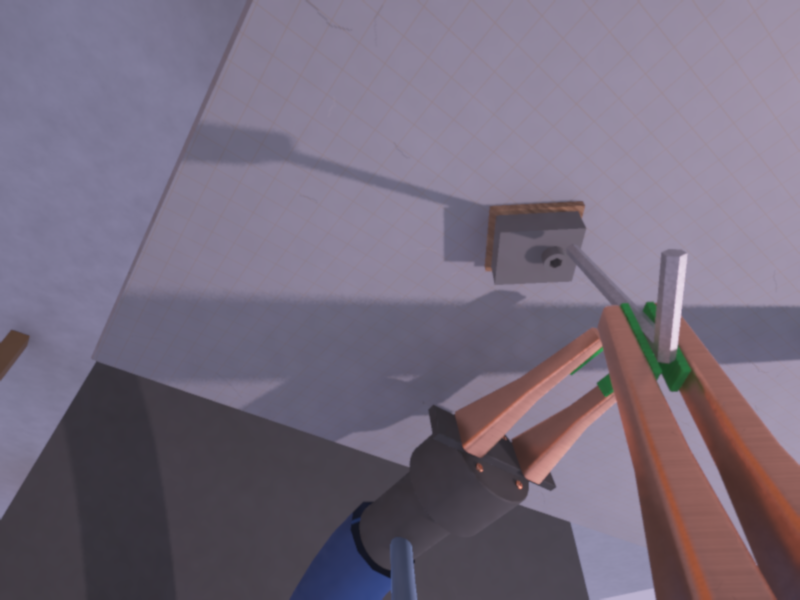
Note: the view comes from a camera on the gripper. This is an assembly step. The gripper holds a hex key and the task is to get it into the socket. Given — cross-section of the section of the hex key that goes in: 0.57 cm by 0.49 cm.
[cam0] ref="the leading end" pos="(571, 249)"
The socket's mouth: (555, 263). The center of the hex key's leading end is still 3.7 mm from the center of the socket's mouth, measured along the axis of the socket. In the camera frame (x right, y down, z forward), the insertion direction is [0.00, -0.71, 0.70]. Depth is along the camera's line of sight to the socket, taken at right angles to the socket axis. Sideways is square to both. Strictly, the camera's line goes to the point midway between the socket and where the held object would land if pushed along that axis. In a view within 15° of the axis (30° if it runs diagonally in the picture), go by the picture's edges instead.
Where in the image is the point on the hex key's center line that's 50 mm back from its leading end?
(617, 298)
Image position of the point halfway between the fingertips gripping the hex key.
(632, 312)
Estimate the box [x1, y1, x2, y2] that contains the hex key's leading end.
[566, 243, 577, 255]
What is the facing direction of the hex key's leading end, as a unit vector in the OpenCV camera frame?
[0.02, -0.45, 0.90]
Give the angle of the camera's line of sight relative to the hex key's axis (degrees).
27°
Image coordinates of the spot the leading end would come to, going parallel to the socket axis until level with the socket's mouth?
(569, 244)
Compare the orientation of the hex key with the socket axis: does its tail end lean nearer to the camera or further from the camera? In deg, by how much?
Nearer, 17°
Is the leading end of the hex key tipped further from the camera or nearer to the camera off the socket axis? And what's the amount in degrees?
Further, 17°
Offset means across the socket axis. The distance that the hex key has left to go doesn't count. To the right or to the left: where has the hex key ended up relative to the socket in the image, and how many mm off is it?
To the right, 8.6 mm
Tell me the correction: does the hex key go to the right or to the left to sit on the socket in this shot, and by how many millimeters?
To the left, 8.6 millimeters
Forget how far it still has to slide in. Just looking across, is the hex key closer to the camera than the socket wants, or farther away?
closer
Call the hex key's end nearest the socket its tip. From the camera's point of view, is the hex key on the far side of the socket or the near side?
The near side
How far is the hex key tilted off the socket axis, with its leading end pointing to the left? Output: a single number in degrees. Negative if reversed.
8
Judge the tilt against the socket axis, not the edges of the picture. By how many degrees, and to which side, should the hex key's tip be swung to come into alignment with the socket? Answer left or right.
8 degrees, right
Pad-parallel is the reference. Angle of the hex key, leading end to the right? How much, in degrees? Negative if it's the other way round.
-1
